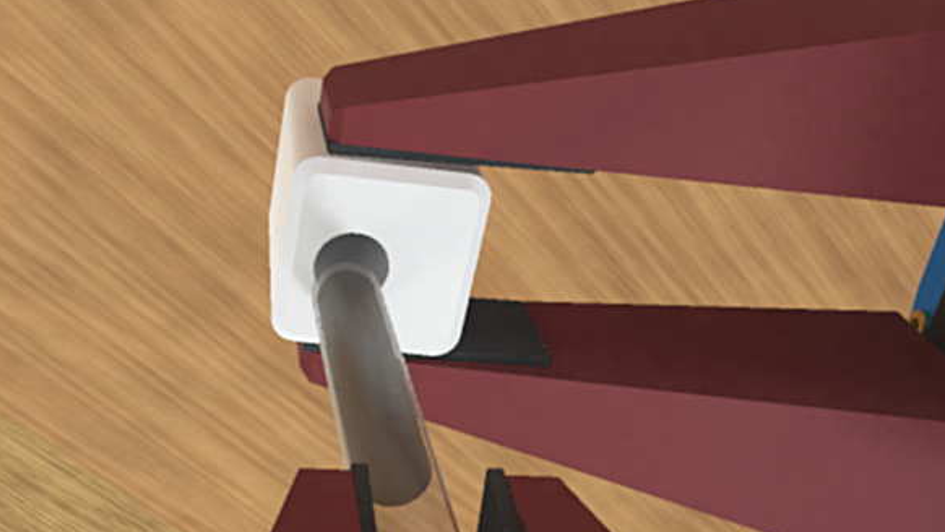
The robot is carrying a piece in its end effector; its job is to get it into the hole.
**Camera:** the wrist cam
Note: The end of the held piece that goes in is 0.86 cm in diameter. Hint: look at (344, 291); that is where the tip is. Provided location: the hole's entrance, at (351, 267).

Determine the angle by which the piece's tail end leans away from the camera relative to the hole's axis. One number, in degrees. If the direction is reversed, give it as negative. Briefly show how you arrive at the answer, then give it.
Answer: Tip at (344, 291)
30 mm back along its center line: (379, 421)
If it were straight, that would be at (363, 421)
The difference has a component of 2.4 px away from the camera
At about 8.45 px/mm, that's 2.4 / 8.45 = 0.3 mm
Its tail end leans asin(0.3 / 30) = 1° that way, so its tip points towards the camera
=> 1
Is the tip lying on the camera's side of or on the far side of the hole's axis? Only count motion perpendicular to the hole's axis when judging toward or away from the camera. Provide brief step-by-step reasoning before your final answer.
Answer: Tip at (344, 291), hole at (351, 267)
Gap along the axis ≈ 1.6 mm
Pushed straight in, it lands at (344, 286)
Its miss has a component of 17.3 px away from the camera
Scale that way ≈ 7.41 px/mm
Offset = 17.3 / 7.41 = 2.3 mm
=> Far side
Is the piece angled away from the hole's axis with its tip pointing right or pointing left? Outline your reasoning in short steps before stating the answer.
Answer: Tip at (344, 291)
30 mm back along its center line: (379, 421)
If it were straight, that would be at (363, 421)
The difference has a component of 15.6 px right
At about 10.0 px/mm, that's 15.6 / 10.0 = 1.6 mm
Its tail end leans asin(1.6 / 30) = 3° that way, so its tip points left
=> Left
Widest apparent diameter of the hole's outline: 77 px
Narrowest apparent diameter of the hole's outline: 69 px
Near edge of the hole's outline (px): (346, 232)
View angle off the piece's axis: 27 degrees
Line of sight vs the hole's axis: 25 degrees
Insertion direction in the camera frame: [0.01, -0.49, 0.87]
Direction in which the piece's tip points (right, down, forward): [-0.04, -0.49, 0.87]
